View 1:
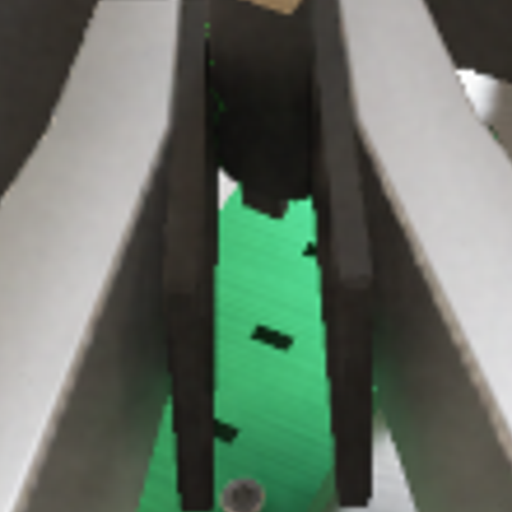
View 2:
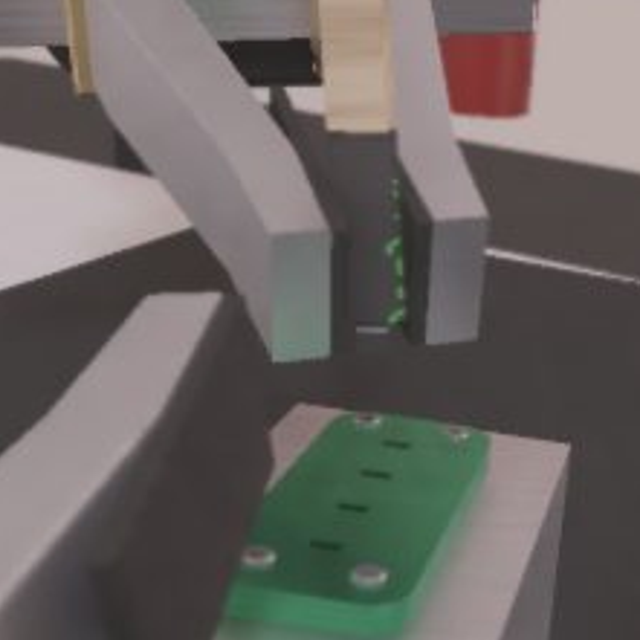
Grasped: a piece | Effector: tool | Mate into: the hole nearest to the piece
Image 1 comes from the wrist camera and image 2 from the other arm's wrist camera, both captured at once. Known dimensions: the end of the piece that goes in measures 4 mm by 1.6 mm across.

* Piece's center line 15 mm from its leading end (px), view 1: [262, 99]
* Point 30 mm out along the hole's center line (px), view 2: [388, 262]
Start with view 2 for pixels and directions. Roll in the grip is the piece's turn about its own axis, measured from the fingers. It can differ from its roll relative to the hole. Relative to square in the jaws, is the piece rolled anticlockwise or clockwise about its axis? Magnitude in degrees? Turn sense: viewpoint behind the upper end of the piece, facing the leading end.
Hard to tell from this view: somewhere between 52.0 degrees clockwise and 21.0 degrees clockwise. I'd look again from closer, or from another side.
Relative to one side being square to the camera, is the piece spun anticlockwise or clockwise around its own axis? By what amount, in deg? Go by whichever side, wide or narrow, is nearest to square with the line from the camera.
Can't tell exactly from this view: probably between 44.0 degrees clockwise and 0.0 degrees. A closer look or another angle would help.
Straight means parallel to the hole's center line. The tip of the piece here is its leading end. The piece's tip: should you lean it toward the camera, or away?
away
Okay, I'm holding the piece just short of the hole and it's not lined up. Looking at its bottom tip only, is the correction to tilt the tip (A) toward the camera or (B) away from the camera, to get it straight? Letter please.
B
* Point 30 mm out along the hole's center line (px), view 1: [230, 131]
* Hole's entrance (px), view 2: [375, 474]
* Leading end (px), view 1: [265, 207]
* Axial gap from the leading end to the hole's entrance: 18.1 mm
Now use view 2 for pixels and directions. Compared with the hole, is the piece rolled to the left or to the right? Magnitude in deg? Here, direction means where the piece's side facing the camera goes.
Can't tell exactly from this view: somewhere between 24.0 degrees left and 8.0 degrees right. A closer look or another angle would help.
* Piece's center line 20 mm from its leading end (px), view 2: [365, 200]
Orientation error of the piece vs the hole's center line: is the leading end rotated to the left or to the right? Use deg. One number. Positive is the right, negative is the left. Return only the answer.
6.5
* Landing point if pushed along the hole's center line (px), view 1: [287, 324]
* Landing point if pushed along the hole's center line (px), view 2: [367, 479]
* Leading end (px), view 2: [374, 352]
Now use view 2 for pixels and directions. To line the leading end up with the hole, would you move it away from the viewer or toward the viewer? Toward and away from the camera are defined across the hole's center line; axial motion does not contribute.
Away
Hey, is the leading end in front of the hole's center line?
Yes
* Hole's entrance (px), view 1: [272, 337]
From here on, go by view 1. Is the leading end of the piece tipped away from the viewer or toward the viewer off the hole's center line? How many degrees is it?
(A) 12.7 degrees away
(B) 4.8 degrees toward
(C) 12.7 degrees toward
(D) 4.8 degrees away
D
